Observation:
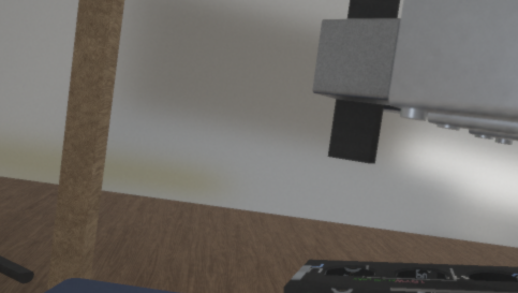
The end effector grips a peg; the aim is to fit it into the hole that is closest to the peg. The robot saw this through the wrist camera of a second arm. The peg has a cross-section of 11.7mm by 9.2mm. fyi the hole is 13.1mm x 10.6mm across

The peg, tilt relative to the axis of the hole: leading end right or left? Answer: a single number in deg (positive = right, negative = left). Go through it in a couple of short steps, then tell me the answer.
Leading end at (351, 160)
30 mm back along its center line: (370, 34)
If it were straight, that would be at (354, 32)
The difference has a component of 16.1 px right
At about 4.23 px/mm, that's 16.1 / 4.23 = 3.8 mm
Its rear end leans asin(3.8 / 30) = 7° that way, so its leading end points left
So: -7

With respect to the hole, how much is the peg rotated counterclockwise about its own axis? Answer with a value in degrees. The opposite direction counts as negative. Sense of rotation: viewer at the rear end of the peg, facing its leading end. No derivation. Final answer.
-5

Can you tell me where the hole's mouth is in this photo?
(349, 271)

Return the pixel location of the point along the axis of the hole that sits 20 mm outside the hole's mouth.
(350, 192)

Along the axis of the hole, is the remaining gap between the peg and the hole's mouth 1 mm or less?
No

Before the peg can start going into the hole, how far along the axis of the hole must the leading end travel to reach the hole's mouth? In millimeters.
27.9 mm

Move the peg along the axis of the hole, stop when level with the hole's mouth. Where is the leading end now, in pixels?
(349, 271)
